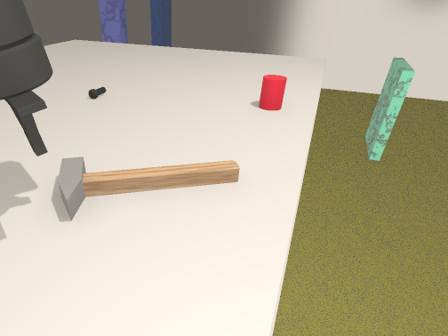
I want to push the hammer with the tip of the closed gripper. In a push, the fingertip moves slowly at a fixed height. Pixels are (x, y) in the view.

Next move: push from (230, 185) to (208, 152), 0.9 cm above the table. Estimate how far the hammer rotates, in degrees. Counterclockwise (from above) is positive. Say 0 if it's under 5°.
24
